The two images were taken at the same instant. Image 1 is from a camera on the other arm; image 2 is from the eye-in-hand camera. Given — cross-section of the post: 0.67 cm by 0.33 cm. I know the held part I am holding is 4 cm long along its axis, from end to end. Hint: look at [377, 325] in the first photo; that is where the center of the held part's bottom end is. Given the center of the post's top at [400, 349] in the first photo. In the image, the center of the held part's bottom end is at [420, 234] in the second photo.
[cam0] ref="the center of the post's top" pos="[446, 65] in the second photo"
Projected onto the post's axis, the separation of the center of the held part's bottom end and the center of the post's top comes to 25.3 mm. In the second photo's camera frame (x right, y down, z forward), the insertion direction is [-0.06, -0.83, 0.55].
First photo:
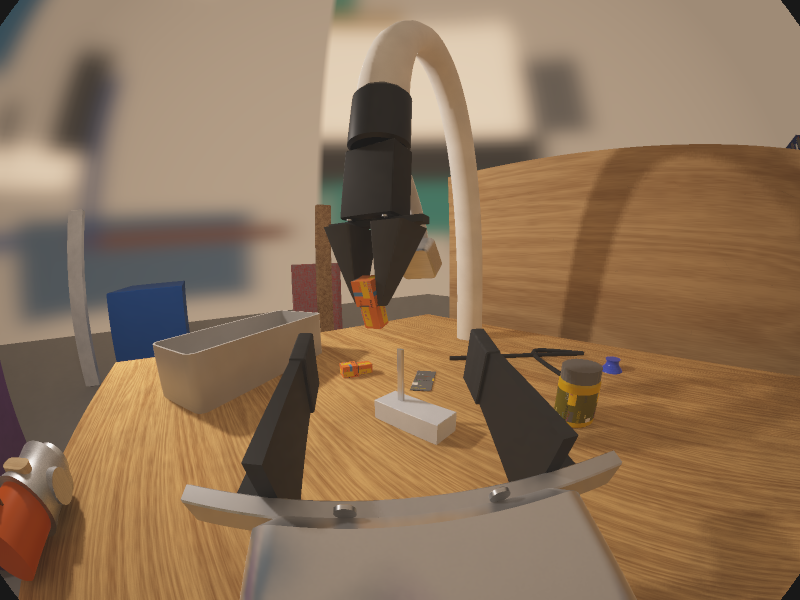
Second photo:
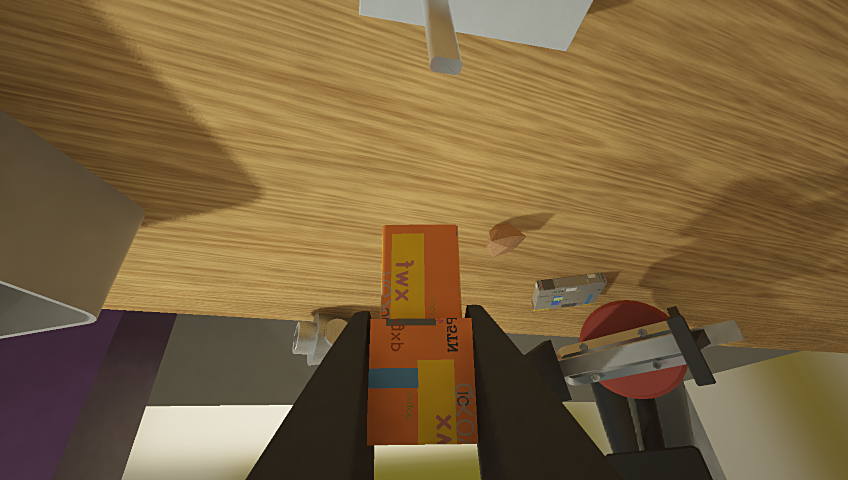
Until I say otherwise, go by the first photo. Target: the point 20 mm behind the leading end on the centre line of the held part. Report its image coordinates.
[371, 302]
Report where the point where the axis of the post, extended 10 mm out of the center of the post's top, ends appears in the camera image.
[400, 338]
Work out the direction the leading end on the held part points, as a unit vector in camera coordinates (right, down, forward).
[0.19, 0.93, 0.32]
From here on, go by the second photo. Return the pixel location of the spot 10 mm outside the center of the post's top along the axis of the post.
[451, 95]
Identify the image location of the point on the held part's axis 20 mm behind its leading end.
[421, 325]
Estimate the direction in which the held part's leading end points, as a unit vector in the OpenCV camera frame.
[-0.01, -0.95, 0.32]
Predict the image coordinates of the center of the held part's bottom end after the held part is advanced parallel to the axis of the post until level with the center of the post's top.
[414, 154]
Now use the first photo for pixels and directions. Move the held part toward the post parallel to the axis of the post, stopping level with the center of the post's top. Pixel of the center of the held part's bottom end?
[378, 355]
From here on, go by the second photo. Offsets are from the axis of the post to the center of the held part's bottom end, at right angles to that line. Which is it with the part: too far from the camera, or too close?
Too far from the camera, 23.1 mm.
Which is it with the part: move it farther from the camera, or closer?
Move it closer to the camera, 23.1 mm.
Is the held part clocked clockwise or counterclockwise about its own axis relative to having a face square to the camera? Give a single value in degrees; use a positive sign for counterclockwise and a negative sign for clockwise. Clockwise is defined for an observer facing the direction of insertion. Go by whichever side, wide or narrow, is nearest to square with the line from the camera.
0
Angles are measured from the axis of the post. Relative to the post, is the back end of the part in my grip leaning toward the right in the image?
No
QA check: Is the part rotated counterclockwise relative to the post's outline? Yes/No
Yes
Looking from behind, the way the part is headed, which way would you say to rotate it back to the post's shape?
Clockwise.
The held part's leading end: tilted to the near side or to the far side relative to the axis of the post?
Near side
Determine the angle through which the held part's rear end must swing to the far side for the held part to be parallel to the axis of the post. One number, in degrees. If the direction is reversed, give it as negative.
-15
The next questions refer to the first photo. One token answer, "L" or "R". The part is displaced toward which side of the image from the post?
L
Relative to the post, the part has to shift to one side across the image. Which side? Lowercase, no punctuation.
right
